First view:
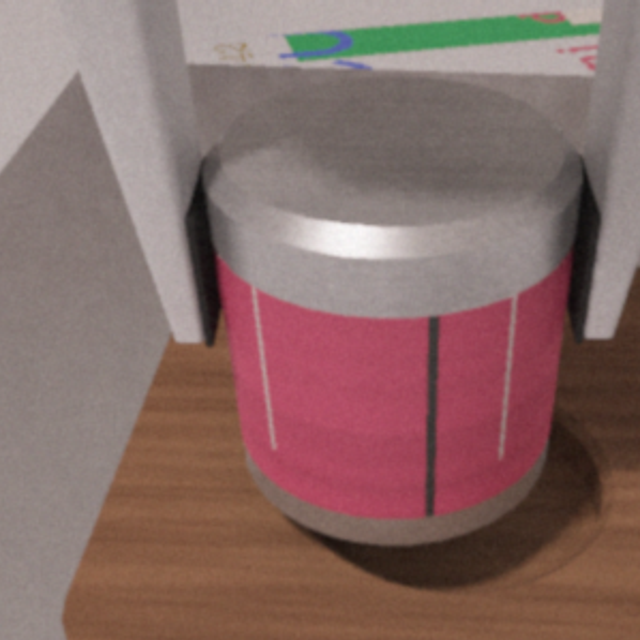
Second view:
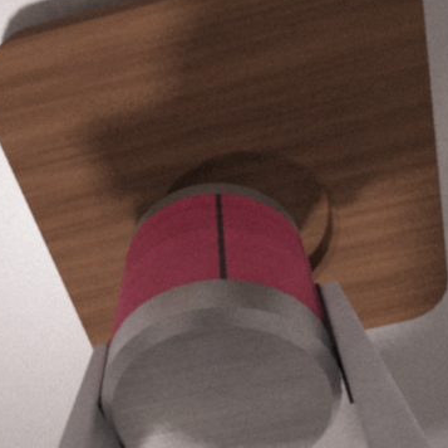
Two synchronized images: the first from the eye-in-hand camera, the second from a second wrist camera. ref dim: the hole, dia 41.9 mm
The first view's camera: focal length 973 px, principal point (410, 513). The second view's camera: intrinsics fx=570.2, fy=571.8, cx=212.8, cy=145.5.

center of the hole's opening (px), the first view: (452, 472)
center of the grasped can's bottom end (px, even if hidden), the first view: (396, 447)
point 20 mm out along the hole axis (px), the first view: (459, 353)
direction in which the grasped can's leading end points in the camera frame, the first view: [0.00, 0.71, 0.70]
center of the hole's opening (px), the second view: (246, 235)
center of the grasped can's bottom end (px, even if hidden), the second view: (215, 255)
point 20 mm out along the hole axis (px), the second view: (255, 290)
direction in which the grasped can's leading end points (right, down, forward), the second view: [-0.02, -0.43, 0.90]
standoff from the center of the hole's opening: 4.4 mm
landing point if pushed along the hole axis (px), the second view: (214, 244)
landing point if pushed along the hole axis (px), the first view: (396, 471)
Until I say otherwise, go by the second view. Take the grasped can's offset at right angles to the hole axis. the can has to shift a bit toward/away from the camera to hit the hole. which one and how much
toward, 1.5 mm
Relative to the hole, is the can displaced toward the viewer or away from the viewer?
Away from the viewer
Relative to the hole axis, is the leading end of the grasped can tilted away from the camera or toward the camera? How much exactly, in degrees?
0°
